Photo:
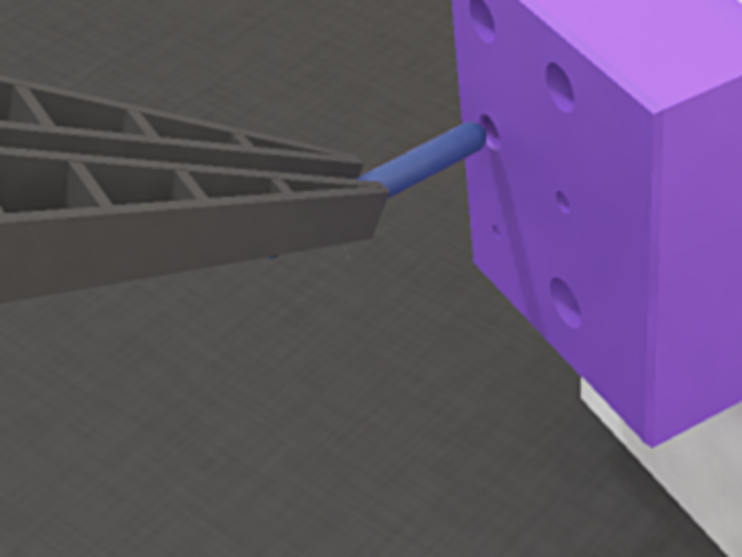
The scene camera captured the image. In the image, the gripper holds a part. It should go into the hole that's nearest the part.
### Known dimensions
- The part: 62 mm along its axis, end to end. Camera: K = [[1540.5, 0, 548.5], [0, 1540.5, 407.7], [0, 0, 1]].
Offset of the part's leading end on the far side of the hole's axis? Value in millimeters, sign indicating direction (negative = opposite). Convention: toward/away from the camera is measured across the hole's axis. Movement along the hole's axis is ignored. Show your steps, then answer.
Tip at [483, 131], hole at [489, 132]
Gap along the axis ≈ 1.5 mm
Pushed straight in, it lands at [488, 128]
Its miss has a component of 0.3 px toward the camera
Scale that way ≈ 1.61 px/mm
Offset = 0.3 / 1.61 = 0.2 mm
Answer: -0.2

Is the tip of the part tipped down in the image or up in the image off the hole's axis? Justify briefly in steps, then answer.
Tip at [483, 131]
20 mm back along its center line: [415, 166]
If it were straight, that would be at [412, 161]
The difference has a component of 6.1 px down in the image
At about 4.28 px/mm, that's 6.1 / 4.28 = 1.4 mm
Its rear end leans asin(1.4 / 20) = 4° that way, so its tip points up in the image
Answer: up

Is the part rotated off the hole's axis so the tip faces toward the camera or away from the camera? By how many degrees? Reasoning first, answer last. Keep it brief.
If it were straight, the part would be seen about 67° from end-on
It's seen about 65° from end-on
Its rear end leans 67 - 65 = 2° toward the camera, so its tip points away from the camera
Answer: away, 2 degrees

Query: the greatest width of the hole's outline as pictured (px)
34 px

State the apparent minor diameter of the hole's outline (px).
13 px

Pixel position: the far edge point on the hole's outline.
[483, 135]

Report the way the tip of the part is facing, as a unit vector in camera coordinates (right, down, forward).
[0.79, -0.48, 0.37]

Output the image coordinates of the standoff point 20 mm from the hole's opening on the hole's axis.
[418, 162]

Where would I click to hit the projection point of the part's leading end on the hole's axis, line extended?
[484, 134]

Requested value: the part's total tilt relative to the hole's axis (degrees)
5 degrees
